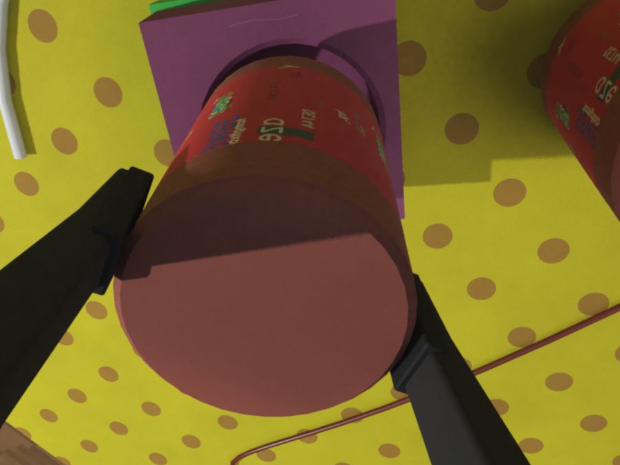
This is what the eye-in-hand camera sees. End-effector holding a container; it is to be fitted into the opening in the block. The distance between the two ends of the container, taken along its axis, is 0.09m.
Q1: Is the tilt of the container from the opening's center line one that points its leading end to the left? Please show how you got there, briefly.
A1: Leading end at [288, 148]
50 mm back along its center line: [277, 221]
If it were straight, that would be at [291, 214]
The difference has a component of 14.1 px to the left
At about 3.84 px/mm, that's 14.1 / 3.84 = 3.7 mm
Its back end leans asin(3.7 / 50) = 4° that way, so its leading end points to the right
Answer: no
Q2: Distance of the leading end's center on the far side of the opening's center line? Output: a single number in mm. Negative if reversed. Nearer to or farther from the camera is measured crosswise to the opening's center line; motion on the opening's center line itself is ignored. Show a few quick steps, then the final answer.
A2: Leading end at [288, 148], opening at [292, 137]
Gap along the axis ≈ 13.8 mm
Pushed straight in, it lands at [288, 135]
Its miss has a component of 2.3 px nearer to the camera
Scale that way ≈ 2.7 px/mm
Offset = 2.3 / 2.7 = 0.9 mm
Answer: -0.9
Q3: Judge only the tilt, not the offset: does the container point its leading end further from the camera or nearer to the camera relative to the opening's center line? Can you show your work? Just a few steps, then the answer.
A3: If it were straight, the container would be seen about 20° from end-on
It's seen about 22° from end-on
Its back end leans 22 - 20 = 2° further from the camera, so its leading end points nearer to the camera
Answer: nearer
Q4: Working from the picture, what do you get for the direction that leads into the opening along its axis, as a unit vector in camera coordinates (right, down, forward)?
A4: [-0.02, -0.52, 0.86]
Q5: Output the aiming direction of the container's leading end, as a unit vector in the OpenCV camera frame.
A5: [0.05, -0.55, 0.84]
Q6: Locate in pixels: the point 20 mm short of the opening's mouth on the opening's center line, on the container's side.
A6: [293, 157]
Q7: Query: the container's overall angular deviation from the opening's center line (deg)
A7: 5
